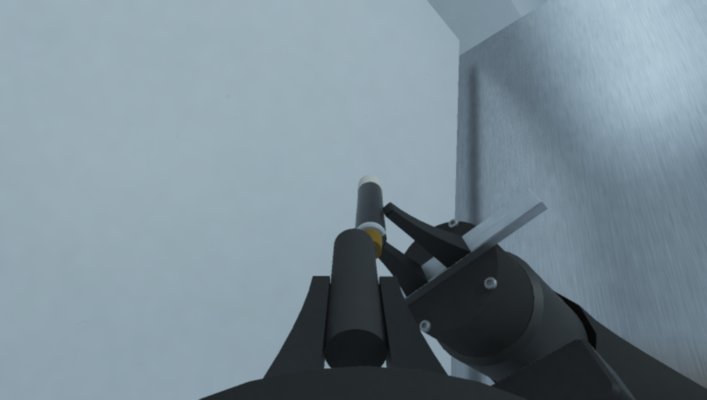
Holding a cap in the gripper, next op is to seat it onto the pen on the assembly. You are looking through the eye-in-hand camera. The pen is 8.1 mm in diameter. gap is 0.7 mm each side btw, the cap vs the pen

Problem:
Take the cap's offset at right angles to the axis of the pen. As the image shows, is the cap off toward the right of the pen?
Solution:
No

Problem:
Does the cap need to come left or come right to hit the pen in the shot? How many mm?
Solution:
Right, 5.2 mm

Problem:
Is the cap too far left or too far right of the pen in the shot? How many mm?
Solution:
Left, 5.2 mm

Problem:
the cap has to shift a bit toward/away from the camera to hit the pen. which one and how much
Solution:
away, 6.0 mm

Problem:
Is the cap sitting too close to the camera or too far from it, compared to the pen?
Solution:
Too close

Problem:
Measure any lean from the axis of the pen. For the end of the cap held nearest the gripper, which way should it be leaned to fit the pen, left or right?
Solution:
left
